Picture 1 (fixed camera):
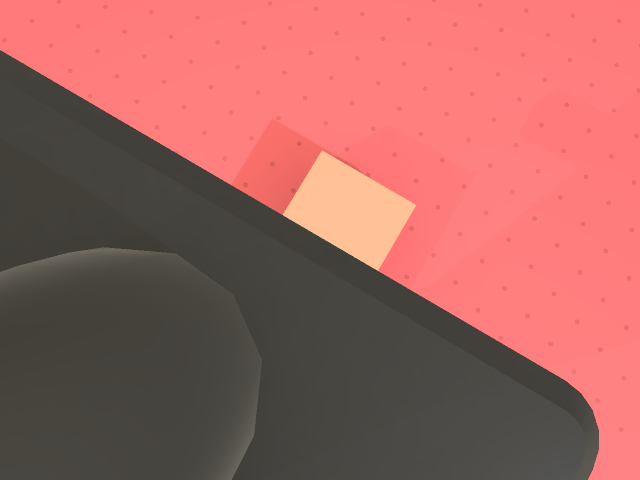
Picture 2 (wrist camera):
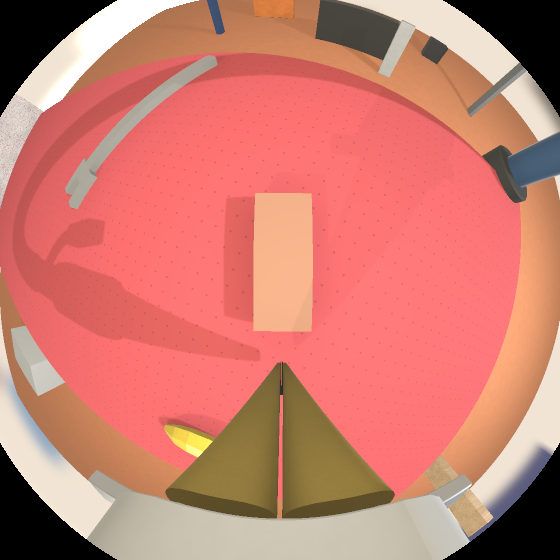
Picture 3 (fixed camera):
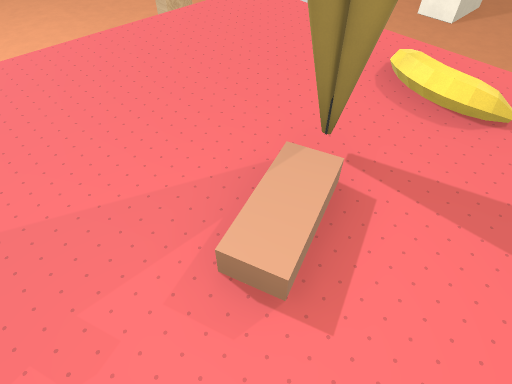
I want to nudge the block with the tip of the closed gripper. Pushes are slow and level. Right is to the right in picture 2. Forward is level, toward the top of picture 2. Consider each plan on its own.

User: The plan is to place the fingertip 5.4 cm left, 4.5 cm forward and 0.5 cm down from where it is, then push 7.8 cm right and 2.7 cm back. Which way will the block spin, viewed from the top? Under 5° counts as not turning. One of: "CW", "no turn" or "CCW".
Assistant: CCW

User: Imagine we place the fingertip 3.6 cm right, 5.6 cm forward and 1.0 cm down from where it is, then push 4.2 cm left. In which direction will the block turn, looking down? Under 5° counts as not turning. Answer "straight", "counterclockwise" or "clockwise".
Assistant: clockwise

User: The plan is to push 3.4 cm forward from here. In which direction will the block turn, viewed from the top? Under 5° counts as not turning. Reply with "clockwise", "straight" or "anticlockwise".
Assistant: straight
